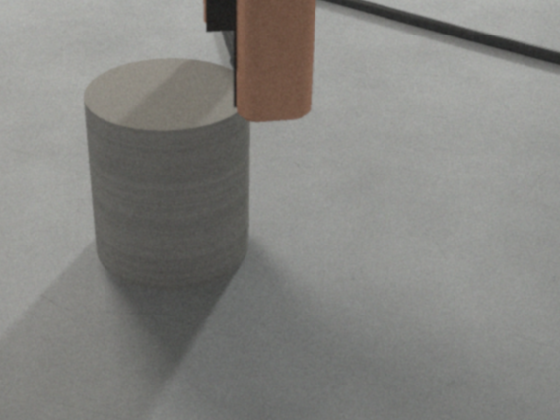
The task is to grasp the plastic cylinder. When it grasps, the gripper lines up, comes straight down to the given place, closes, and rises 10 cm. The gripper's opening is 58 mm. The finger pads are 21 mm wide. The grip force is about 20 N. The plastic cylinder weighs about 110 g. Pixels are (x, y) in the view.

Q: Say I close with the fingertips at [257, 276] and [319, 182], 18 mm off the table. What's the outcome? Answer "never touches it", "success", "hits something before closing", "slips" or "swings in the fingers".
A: never touches it
